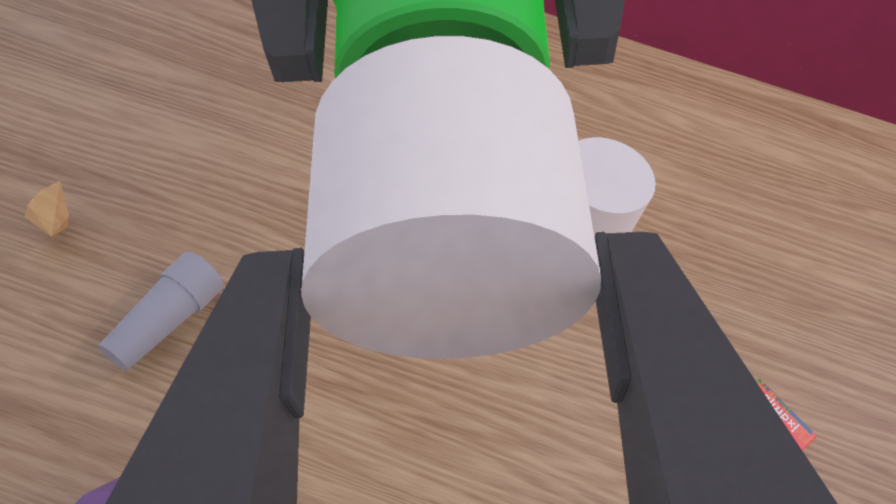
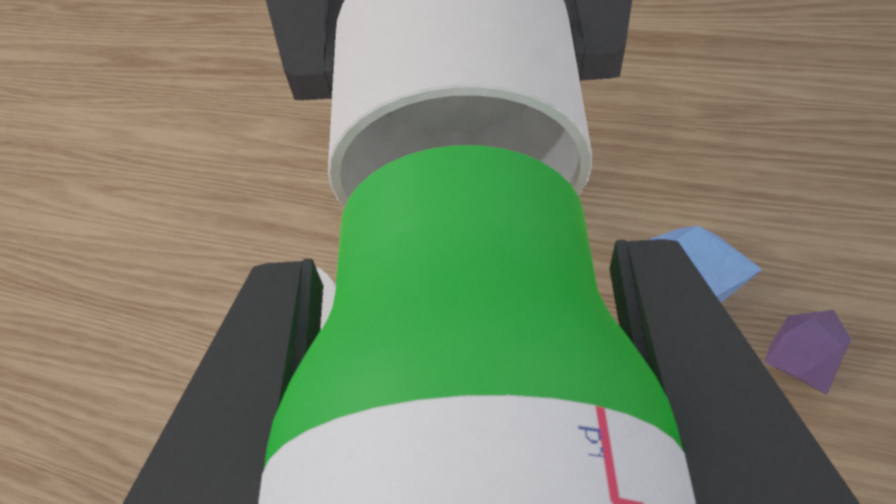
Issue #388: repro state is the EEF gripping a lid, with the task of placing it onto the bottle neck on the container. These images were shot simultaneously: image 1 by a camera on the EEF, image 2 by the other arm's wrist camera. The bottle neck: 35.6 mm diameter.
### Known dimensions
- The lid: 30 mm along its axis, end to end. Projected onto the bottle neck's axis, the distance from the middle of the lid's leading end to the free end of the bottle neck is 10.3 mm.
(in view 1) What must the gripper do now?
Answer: Tilt the lid's rear end 7° to the far side, pivoting on its leading end. Then guide it straight on.
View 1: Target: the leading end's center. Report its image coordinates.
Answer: [444, 134]
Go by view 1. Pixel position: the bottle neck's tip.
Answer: [442, 82]
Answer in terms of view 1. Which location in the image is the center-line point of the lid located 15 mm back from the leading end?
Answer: [447, 211]
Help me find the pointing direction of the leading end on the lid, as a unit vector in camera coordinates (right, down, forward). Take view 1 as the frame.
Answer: [-0.04, -0.85, 0.53]
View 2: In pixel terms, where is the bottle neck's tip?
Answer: [462, 229]
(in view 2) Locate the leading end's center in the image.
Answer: [460, 178]
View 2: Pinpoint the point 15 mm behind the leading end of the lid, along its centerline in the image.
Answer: [456, 106]
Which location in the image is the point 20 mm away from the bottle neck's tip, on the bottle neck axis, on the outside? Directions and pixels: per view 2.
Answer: [458, 135]
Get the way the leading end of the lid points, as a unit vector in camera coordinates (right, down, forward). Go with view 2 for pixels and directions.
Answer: [0.04, 0.86, -0.52]
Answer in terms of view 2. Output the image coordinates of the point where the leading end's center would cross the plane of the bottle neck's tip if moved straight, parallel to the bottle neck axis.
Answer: [462, 229]
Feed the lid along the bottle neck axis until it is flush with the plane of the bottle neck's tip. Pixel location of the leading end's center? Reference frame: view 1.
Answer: [442, 82]
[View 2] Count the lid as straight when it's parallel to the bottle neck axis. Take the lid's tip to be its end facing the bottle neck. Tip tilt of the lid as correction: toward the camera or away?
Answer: As correction, the tip should be tilted 7° toward the camera.
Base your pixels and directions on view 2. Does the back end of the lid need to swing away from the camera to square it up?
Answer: Yes
